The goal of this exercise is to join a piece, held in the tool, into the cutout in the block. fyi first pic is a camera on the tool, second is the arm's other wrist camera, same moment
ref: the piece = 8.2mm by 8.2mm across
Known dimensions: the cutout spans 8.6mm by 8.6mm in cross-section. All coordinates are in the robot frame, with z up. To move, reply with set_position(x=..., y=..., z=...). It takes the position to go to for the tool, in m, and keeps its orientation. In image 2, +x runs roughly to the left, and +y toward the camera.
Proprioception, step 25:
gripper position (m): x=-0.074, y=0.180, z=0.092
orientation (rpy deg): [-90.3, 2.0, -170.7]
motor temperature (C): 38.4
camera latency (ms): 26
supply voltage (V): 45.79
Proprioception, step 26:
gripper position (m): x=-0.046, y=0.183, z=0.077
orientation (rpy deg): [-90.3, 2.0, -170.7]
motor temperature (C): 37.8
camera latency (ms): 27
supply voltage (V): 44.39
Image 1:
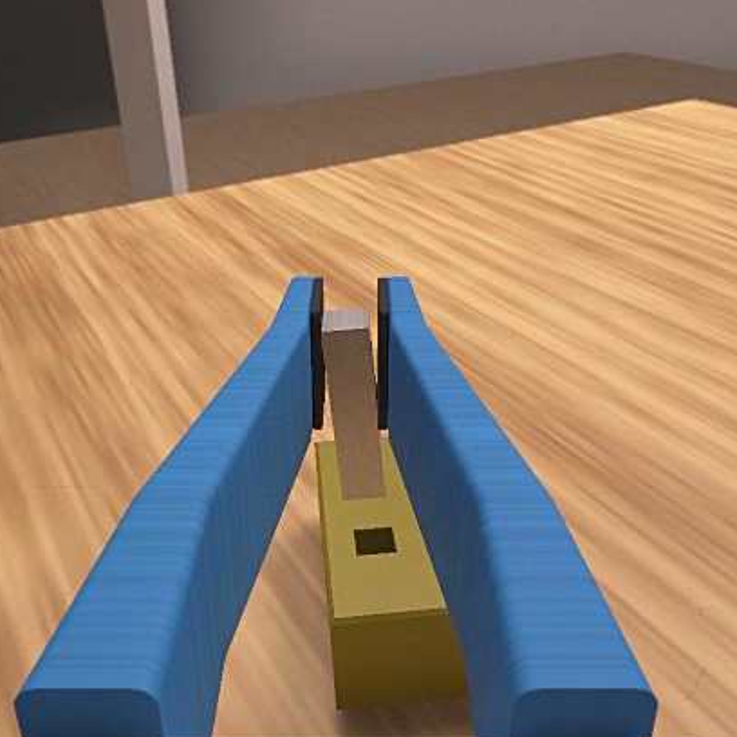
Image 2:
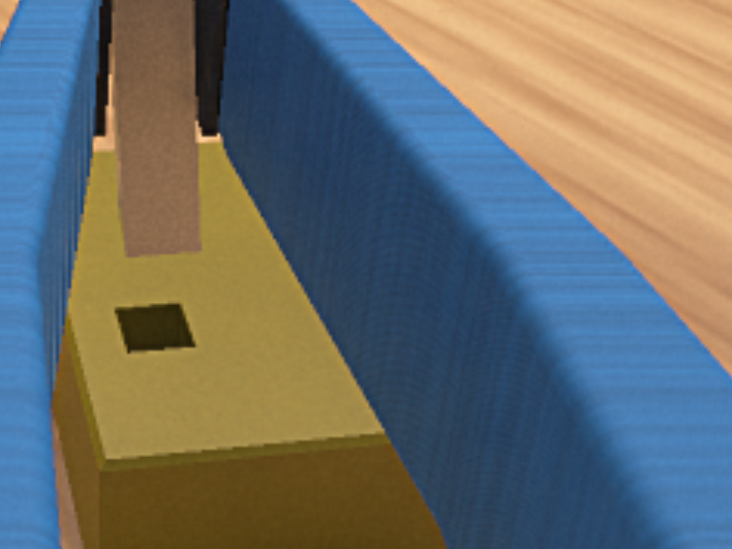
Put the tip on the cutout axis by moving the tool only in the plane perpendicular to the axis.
set_position(x=-0.045, y=0.170, z=0.077)
